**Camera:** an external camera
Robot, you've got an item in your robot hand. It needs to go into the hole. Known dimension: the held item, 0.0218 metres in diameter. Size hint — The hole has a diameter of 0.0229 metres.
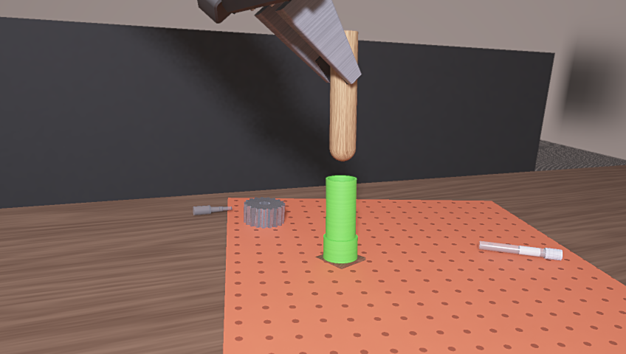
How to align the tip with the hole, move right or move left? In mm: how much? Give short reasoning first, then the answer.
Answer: Tip at (342, 160), hole at (341, 178)
Gap along the axis ≈ 16.2 mm
Pushed straight in, it lands at (342, 179)
Its miss has a component of 0.9 px right
Scale that way ≈ 1.19 px/mm
Offset = 0.9 / 1.19 = 0.8 mm
=> 0.8 mm left
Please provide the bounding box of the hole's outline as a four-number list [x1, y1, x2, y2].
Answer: [327, 175, 354, 181]
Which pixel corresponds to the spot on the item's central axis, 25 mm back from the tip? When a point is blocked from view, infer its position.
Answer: (342, 130)
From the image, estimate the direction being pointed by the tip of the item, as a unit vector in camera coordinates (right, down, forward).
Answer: [0.00, 0.98, 0.20]
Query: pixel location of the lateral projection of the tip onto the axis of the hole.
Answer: (341, 159)
